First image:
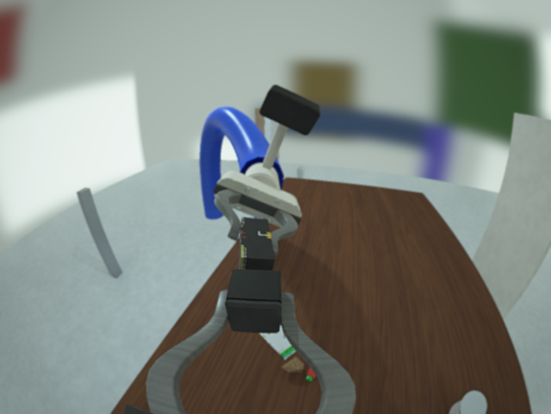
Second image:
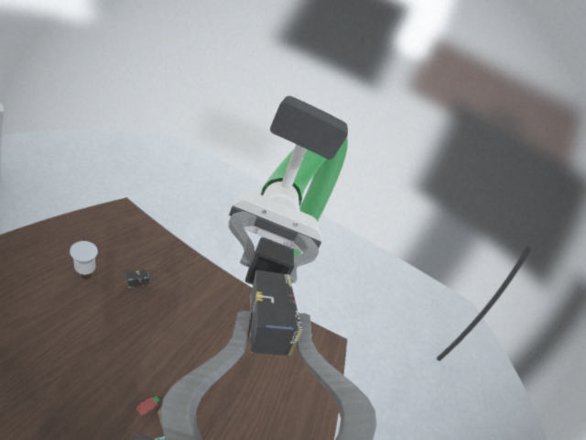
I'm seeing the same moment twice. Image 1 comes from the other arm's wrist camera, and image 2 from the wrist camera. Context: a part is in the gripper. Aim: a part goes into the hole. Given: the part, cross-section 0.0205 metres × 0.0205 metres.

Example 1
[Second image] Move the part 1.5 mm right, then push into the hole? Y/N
No. That move goes the wrong way. Tilt the part's tail end 8° left, pivoting on its tip. Turn it 8° clockwise, as seen from its tail end. Shift the part 1.5 mm left. Then guide it straight in.
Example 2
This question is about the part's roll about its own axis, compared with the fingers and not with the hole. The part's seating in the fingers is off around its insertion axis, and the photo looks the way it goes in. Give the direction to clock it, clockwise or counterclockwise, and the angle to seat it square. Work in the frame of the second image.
counterclockwise, 14°
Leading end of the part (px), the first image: (256, 270)
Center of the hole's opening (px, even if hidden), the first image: (257, 285)
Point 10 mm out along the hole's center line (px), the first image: (258, 273)
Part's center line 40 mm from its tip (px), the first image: (253, 232)
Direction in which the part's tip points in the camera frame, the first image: [0.12, 0.49, -0.86]
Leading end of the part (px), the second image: (269, 285)
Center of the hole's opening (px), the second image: (268, 274)
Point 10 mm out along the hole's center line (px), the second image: (267, 283)
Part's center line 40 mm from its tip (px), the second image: (274, 333)
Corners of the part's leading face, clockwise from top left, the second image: (256, 269), (289, 274), (281, 299), (250, 295)
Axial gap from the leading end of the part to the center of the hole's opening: 12.5 mm
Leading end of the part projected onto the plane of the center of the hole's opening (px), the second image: (271, 274)
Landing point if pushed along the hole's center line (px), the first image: (254, 285)
